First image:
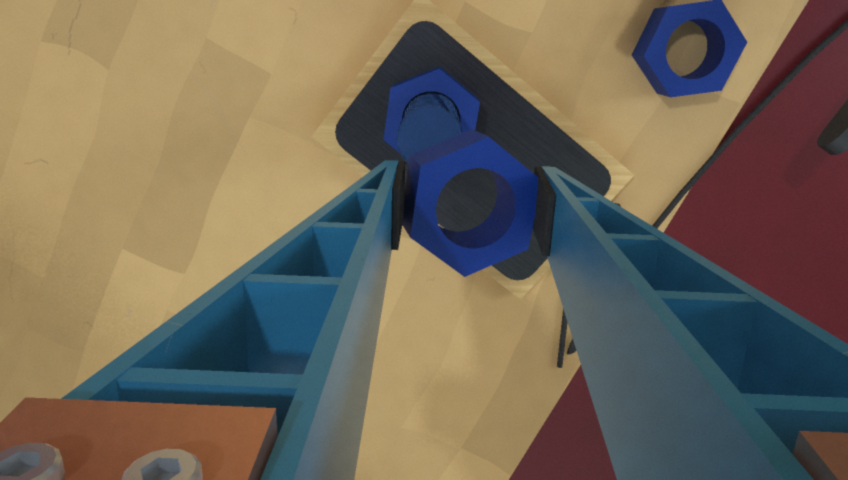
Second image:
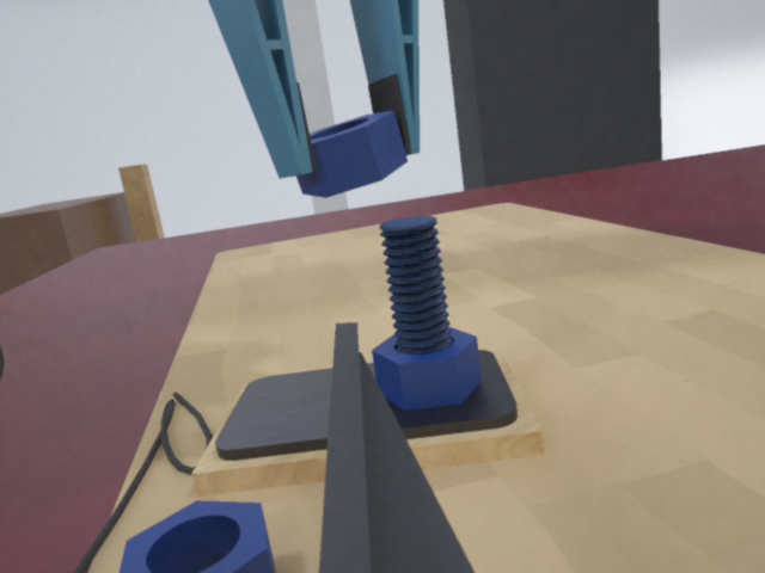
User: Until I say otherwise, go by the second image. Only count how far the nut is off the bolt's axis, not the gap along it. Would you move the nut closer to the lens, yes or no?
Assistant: Yes
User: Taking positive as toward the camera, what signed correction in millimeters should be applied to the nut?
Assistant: +4 mm
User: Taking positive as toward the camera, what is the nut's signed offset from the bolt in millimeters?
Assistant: -4 mm
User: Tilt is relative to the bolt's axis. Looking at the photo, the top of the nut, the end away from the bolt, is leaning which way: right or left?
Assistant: left
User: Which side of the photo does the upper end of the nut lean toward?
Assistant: The left.
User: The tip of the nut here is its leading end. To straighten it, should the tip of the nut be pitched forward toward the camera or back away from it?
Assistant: The tip should be pitched forward toward the camera.
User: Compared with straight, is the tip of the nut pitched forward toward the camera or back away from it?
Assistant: The tip is pitched back away from the camera.
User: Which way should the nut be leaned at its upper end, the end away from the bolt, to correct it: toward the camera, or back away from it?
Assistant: Back away from it
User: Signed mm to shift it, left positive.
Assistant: -12 mm
